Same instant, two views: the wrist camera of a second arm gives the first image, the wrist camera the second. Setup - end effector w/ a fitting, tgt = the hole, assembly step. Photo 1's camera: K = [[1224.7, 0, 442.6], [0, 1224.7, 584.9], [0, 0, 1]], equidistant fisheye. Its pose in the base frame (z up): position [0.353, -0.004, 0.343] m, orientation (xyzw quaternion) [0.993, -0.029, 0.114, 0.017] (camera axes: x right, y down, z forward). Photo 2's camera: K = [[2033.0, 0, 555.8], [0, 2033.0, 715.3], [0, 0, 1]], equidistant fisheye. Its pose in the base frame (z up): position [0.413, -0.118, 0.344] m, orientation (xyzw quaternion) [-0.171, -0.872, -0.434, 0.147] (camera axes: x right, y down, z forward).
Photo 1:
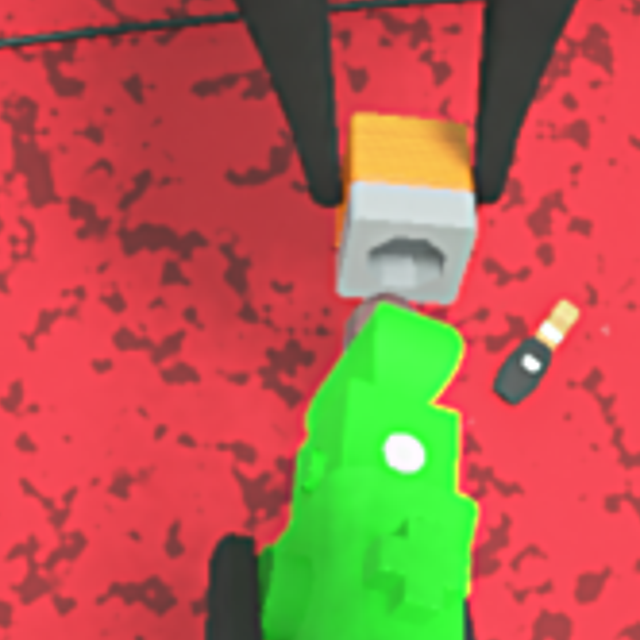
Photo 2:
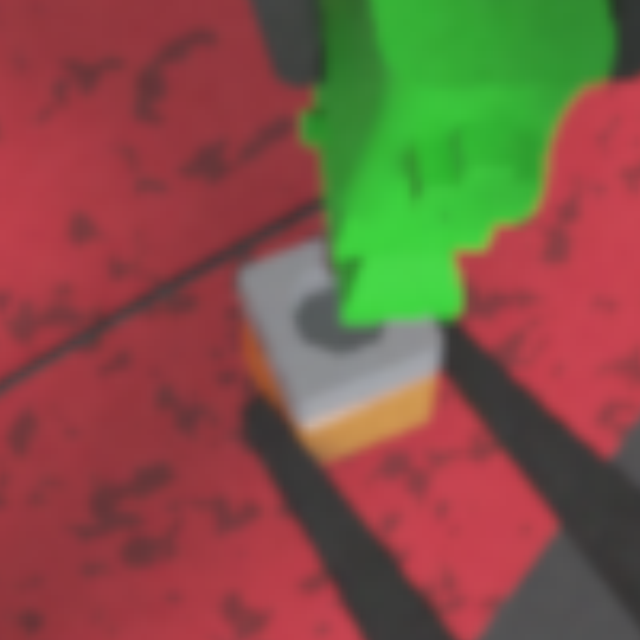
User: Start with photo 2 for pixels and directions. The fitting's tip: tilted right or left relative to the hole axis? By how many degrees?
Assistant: 6.4 deg left

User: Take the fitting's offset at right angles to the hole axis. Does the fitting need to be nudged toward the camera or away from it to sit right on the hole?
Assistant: Toward it

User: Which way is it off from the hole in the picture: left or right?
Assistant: Right

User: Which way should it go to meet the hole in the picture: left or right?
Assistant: Left
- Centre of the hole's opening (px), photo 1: [405, 263]
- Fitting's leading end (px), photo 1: [387, 306]
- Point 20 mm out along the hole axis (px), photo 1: [409, 372]
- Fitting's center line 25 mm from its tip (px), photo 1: [375, 445]
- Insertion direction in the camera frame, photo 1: [-0.04, -0.91, 0.41]
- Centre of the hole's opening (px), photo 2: [340, 307]
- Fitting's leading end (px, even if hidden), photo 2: [365, 266]
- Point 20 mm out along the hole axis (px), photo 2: [344, 227]
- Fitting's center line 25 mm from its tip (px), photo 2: [401, 161]
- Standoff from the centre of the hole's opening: 8.5 mm
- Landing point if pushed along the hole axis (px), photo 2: [363, 298]
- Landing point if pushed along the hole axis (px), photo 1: [386, 261]
